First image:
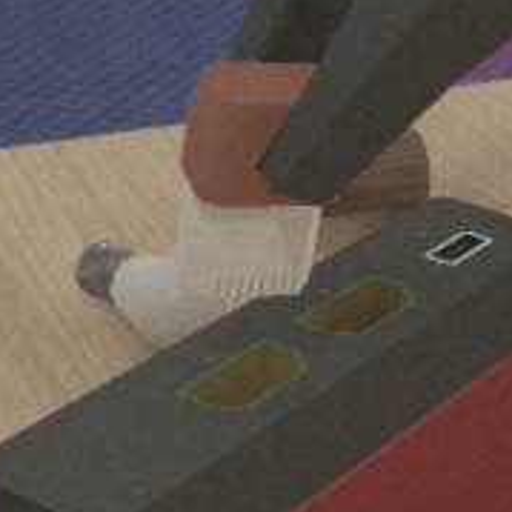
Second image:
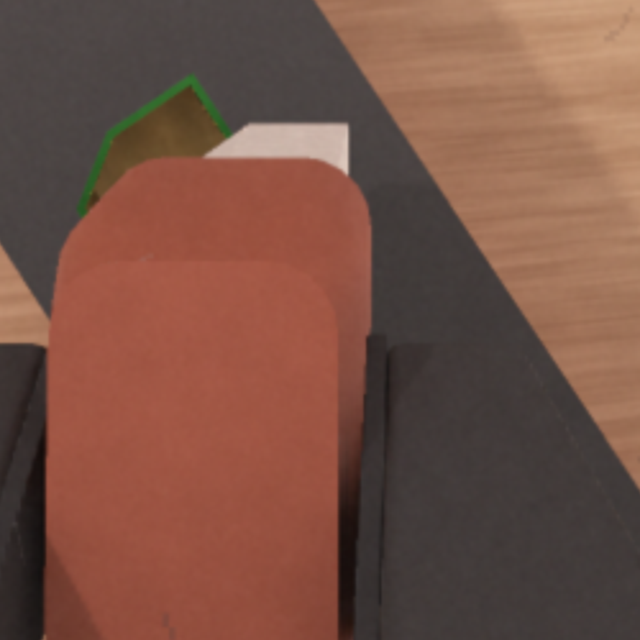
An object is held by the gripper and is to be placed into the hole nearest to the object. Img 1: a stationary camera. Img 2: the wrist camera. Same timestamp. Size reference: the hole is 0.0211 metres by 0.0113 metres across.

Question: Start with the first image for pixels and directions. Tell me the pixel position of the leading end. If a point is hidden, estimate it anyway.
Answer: (244, 277)

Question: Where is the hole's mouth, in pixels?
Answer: (249, 376)

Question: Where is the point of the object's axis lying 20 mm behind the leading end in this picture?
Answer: (262, 170)

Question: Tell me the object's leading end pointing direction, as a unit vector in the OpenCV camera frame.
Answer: [-0.23, 0.81, 0.54]

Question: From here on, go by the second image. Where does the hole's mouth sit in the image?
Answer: (203, 245)

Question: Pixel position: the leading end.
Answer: (265, 282)

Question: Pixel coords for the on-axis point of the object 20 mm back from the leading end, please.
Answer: (231, 380)

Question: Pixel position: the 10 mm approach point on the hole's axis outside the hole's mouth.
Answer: (208, 262)

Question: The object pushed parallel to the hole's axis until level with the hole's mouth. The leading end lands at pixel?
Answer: (251, 252)

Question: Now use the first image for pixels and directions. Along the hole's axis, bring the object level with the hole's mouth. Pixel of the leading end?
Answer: (247, 366)

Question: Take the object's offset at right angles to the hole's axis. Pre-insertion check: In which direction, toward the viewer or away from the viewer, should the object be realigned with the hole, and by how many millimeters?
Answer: Toward the viewer, 3.6 mm

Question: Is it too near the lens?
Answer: No

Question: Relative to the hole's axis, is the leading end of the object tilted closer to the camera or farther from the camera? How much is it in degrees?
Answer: 7° farther

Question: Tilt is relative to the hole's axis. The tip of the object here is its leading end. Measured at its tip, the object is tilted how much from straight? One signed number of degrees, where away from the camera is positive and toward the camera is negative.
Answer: +7°

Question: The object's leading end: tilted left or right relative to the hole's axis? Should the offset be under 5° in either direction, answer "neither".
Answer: Left

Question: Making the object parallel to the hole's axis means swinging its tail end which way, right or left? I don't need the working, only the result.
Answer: Left

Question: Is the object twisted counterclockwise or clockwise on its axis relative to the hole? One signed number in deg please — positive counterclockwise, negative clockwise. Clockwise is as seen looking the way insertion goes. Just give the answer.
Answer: -34

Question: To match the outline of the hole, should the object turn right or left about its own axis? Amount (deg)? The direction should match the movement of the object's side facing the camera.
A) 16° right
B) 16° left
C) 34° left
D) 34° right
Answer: D

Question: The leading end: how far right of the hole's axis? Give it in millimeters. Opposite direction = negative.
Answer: -0.4

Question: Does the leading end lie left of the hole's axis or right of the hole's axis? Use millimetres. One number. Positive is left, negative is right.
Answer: 0.4

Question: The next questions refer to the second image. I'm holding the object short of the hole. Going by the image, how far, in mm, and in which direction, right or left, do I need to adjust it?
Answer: 3.6 mm, left

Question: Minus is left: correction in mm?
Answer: -3.6 mm
